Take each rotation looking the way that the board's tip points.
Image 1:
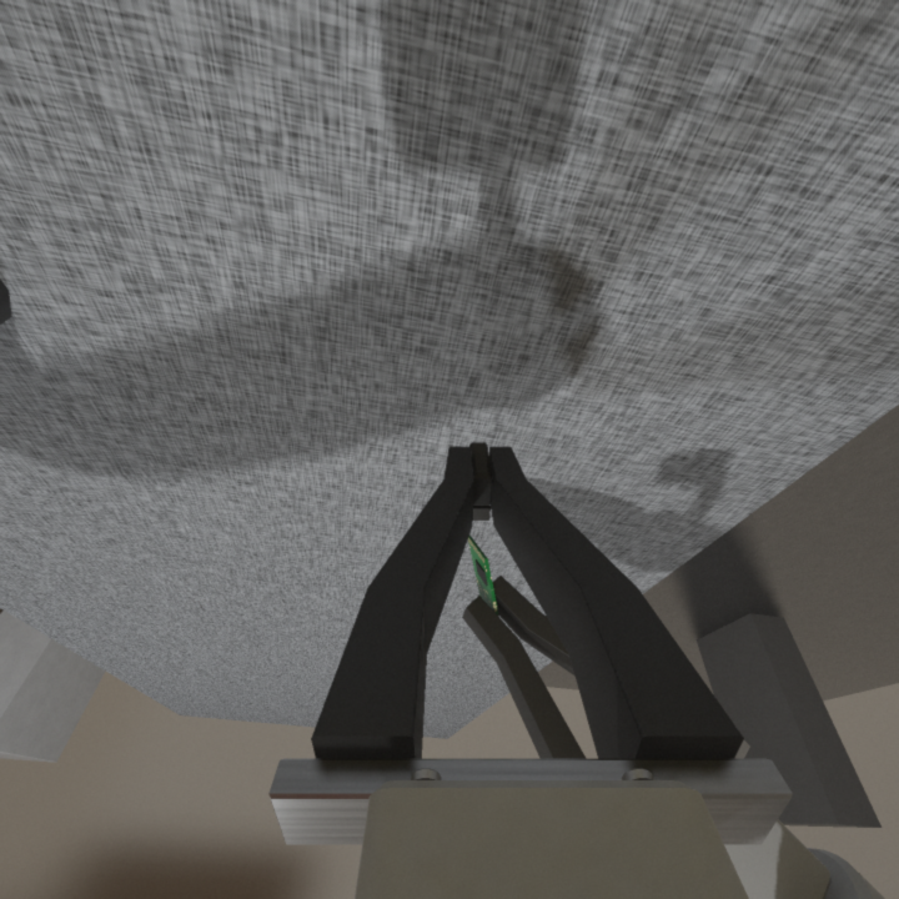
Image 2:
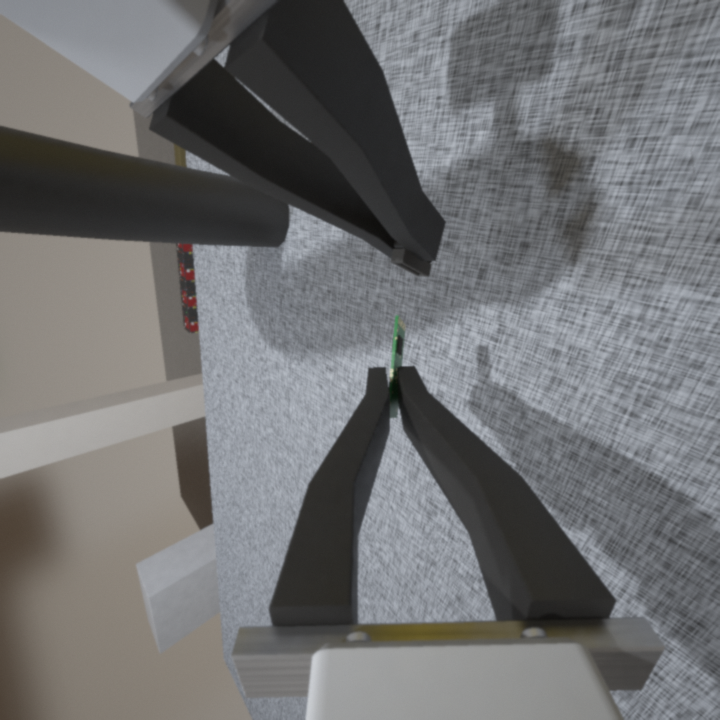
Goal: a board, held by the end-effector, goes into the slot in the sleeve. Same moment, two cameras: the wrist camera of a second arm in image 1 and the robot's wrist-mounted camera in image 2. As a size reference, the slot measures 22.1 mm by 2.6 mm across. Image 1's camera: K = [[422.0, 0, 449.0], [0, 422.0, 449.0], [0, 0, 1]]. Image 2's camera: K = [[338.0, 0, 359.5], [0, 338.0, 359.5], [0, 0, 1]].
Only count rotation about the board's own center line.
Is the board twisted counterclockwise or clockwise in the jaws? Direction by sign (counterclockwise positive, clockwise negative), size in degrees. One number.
17
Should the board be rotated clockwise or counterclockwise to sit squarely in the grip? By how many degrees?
Clockwise, 17 degrees
